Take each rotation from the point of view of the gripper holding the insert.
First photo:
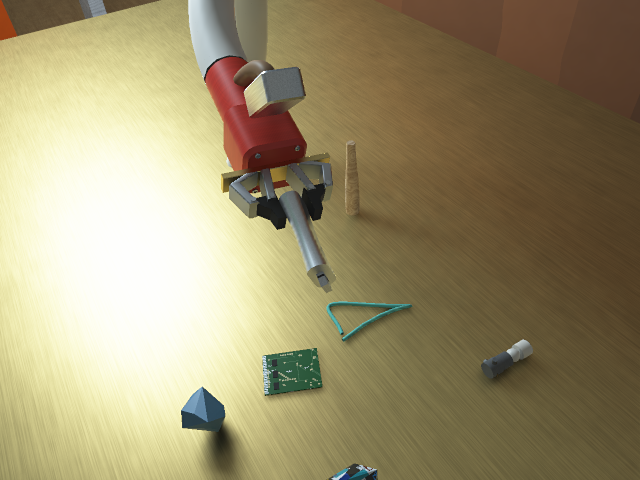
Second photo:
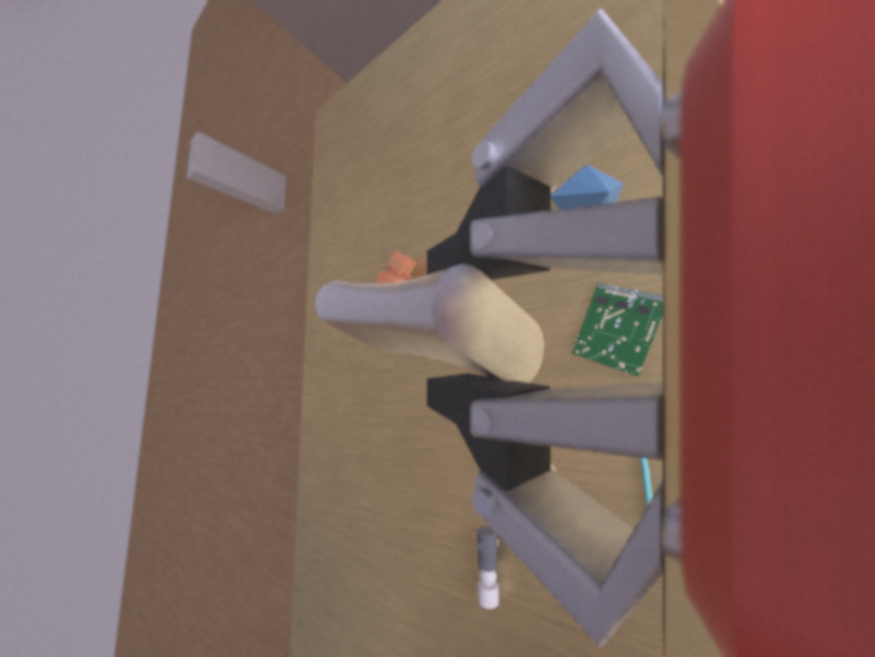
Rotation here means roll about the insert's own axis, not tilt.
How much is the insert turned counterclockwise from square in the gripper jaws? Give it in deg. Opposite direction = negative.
-27

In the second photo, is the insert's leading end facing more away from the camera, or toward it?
Away

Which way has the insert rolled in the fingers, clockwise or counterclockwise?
Clockwise
